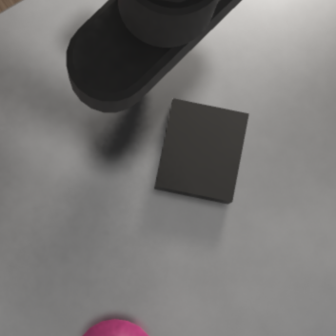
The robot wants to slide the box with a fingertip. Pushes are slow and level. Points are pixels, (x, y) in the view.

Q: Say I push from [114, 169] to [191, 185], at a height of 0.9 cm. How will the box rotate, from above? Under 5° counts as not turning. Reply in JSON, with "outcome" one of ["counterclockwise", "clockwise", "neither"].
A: {"outcome": "counterclockwise"}
